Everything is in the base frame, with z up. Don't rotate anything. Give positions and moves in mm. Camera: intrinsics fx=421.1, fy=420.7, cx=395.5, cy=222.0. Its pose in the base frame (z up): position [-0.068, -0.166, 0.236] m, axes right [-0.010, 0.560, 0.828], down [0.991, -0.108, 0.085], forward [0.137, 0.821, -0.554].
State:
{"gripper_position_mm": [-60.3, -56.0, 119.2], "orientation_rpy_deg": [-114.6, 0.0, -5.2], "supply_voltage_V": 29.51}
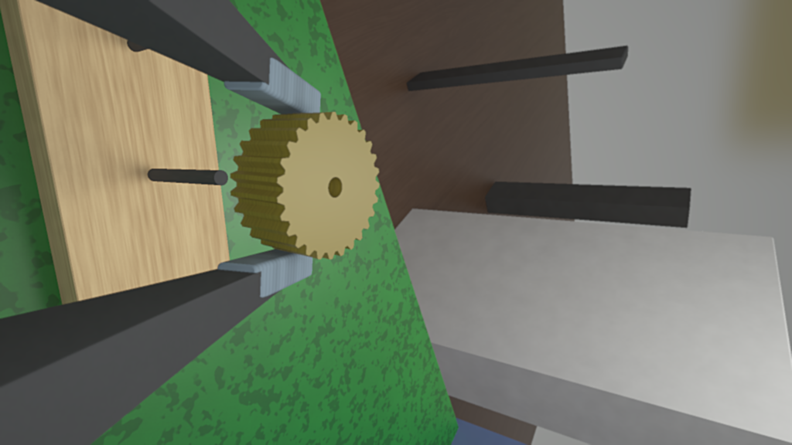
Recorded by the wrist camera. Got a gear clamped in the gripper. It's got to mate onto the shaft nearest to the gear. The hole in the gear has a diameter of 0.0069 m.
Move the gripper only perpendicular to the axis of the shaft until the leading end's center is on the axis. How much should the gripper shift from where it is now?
[-0.5, 2.5, 0.0]

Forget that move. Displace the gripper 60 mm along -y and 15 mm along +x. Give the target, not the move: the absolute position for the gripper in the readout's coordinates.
[-45.3, -116.0, 119.2]
